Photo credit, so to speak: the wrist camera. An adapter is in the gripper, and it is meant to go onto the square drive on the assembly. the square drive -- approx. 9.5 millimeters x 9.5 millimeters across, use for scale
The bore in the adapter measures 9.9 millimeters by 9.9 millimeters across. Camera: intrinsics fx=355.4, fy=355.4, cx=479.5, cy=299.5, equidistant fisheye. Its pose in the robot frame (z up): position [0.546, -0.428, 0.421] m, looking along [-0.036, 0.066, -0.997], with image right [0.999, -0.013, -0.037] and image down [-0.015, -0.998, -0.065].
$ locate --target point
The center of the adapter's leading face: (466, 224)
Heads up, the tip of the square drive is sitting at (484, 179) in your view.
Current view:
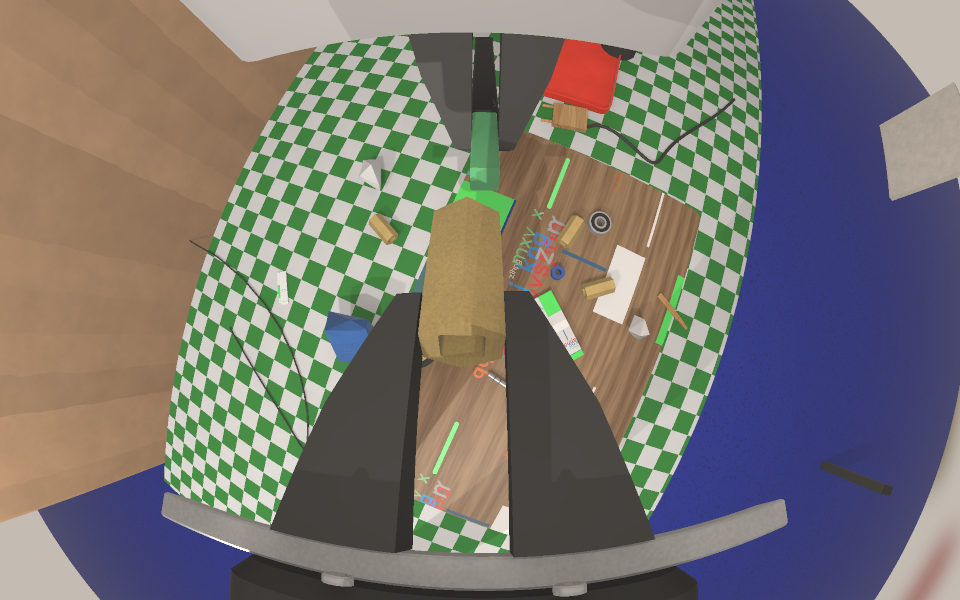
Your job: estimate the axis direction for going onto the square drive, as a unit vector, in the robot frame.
[0.00, 0.88, -0.47]
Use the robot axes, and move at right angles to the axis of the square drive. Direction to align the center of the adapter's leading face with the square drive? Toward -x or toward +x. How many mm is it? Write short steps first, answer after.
Move to the right ≈ 5.2 mm, along [1.00, -0.03, -0.05]
Move further from the camera ≈ -0.5 mm, along [-0.06, -0.47, -0.88]
x: 5.2 × 1.0 + -0.5 × -0.06 = 5.2 mm
Answer: +x, 5.2 mm
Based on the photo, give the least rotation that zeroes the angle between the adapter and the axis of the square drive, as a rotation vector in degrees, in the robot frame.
[5, 0, 0]
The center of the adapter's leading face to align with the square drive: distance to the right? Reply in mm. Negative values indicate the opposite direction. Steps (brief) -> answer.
Leading end at (466, 224), square drive at (484, 179)
Gap along the axis ≈ 20.3 mm
Pushed straight on, it lands at (468, 180)
Its miss has a component of 16.2 px to the left
Scale that way ≈ 3.1 px/mm
Offset = 16.2 / 3.1 = 5.2 mm
Answer: 5.2
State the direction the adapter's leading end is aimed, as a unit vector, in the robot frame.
[-0.01, 0.84, -0.54]
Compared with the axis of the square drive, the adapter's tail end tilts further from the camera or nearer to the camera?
nearer
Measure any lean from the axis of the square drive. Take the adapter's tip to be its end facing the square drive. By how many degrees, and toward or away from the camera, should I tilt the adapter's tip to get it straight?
5 degrees, toward the camera.
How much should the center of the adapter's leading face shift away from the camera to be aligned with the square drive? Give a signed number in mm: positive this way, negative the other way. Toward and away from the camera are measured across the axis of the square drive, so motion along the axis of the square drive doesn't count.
-0.5
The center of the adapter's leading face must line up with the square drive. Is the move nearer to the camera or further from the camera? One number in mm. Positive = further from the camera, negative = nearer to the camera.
-0.5
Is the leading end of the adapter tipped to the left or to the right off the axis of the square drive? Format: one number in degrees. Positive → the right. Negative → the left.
0
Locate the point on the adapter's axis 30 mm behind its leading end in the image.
(463, 311)
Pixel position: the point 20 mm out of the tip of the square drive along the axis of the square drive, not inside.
(485, 223)
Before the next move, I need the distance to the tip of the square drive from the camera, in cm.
11.7 cm
